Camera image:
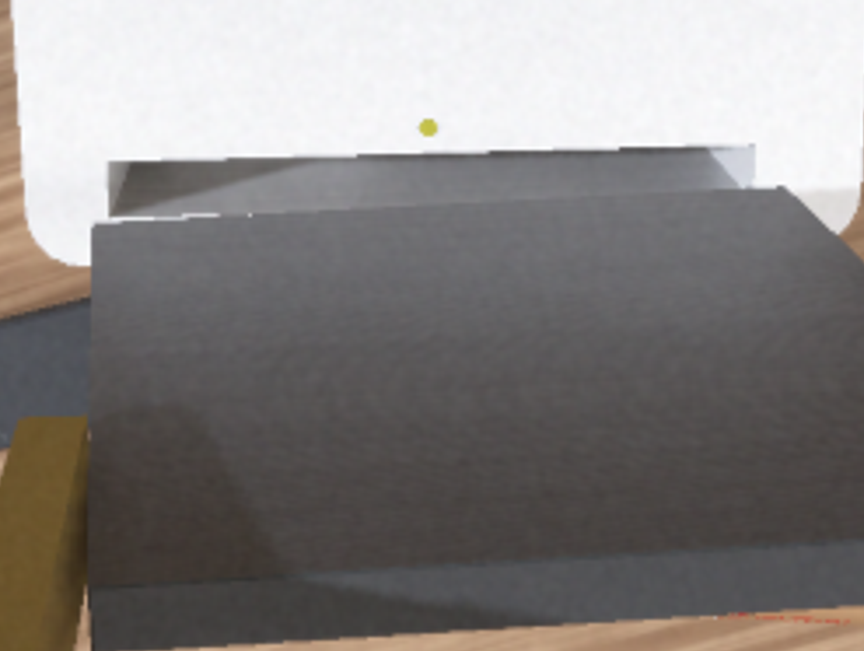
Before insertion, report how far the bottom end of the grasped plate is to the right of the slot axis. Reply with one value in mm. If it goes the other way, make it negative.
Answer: 0.1

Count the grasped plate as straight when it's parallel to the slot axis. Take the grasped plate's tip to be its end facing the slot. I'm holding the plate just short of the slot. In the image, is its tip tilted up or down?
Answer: Up

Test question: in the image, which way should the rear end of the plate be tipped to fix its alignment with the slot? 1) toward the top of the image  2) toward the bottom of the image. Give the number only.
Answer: 1

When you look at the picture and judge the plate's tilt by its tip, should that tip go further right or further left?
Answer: The tip should go further right.

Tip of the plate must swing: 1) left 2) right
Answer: 2
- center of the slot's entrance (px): [428, 181]
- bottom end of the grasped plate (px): [440, 227]
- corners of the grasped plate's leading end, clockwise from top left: [91, 222], [784, 185], [781, 233], [94, 270]
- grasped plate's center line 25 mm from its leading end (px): [486, 321]
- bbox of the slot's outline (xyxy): [106, 144, 755, 217]
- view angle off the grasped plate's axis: 21.3°
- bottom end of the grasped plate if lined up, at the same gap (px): [439, 227]
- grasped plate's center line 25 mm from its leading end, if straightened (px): [458, 301]
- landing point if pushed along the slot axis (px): [429, 181]
